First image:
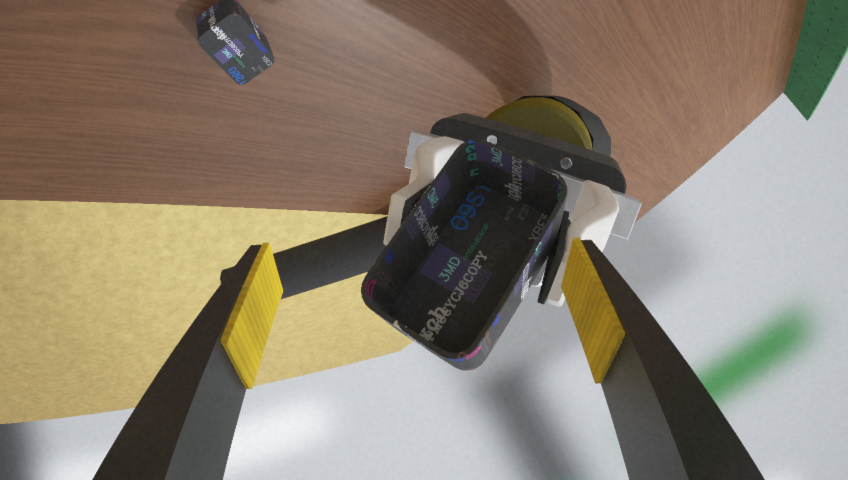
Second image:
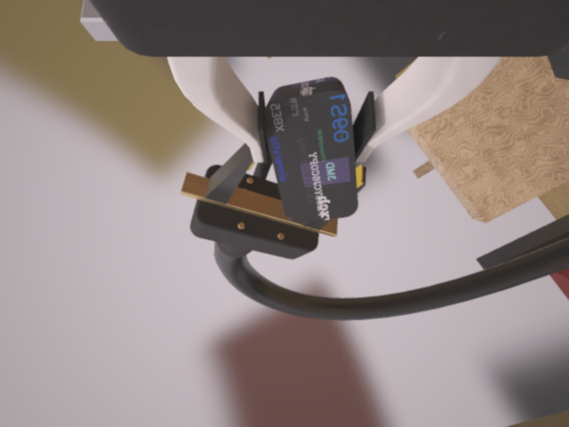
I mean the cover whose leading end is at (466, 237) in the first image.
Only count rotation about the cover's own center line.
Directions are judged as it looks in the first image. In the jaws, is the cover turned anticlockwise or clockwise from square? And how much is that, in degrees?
Clockwise, 11°
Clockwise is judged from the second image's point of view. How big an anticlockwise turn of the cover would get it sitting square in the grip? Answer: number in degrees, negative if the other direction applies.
-11
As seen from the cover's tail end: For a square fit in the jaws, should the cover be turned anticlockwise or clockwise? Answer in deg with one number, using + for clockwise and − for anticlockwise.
11
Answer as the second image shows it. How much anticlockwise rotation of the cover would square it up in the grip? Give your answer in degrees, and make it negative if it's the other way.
-11
